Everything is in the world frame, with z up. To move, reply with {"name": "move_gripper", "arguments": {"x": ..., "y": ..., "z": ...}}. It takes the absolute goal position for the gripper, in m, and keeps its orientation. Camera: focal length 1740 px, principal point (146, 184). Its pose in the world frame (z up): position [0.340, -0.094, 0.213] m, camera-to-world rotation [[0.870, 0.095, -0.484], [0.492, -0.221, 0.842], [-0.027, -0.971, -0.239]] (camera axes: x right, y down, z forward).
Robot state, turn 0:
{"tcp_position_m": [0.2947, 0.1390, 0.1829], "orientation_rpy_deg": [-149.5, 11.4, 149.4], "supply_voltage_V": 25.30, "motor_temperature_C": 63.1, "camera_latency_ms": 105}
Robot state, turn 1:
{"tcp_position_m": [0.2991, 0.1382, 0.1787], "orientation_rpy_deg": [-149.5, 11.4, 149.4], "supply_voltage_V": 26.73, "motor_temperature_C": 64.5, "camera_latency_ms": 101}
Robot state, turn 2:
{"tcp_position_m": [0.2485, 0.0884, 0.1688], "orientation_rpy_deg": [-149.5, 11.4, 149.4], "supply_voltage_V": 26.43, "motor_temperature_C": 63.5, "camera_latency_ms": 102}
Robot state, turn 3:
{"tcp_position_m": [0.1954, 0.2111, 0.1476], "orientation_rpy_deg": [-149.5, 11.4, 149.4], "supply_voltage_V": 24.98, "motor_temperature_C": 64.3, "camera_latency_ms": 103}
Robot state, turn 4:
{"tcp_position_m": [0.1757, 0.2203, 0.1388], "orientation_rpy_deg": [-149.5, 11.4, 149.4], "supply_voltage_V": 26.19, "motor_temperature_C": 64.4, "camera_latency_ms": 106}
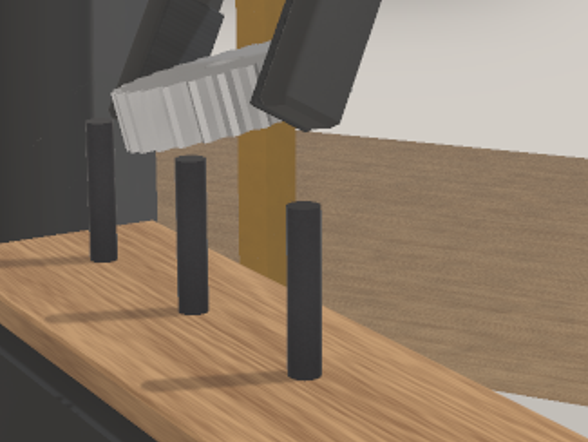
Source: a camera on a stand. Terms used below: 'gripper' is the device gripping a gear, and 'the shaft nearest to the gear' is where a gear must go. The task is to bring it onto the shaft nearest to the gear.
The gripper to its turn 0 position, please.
{"name": "move_gripper", "arguments": {"x": 0.2947, "y": 0.1390, "z": 0.1829}}
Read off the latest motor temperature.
64.4 C
